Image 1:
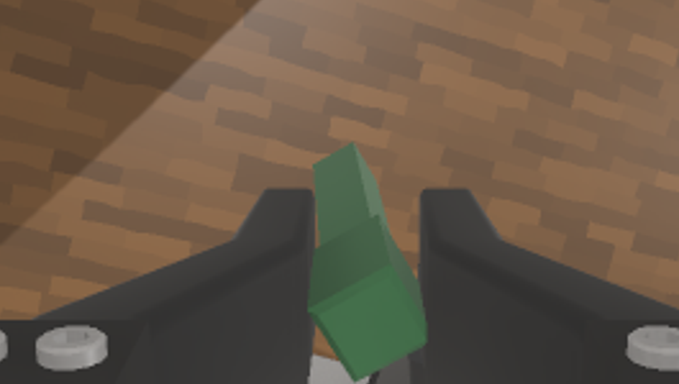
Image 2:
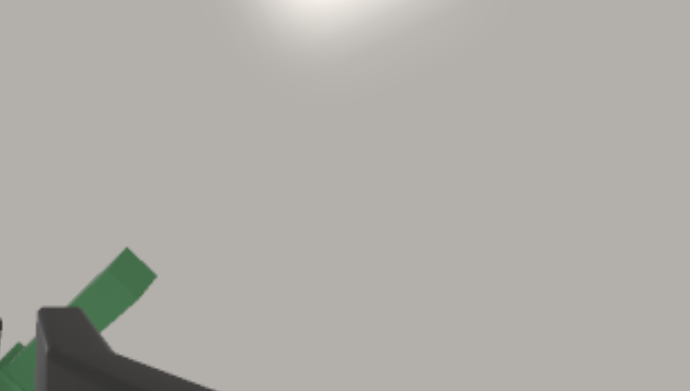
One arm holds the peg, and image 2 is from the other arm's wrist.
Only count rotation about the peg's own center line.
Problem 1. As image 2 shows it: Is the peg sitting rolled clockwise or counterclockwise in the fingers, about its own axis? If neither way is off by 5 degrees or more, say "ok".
Clockwise
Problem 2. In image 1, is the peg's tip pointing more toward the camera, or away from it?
Away
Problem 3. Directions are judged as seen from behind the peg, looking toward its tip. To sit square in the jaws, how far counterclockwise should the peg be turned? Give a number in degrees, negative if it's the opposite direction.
-29
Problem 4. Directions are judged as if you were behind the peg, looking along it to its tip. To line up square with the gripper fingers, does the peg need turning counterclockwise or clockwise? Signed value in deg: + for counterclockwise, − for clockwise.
-29
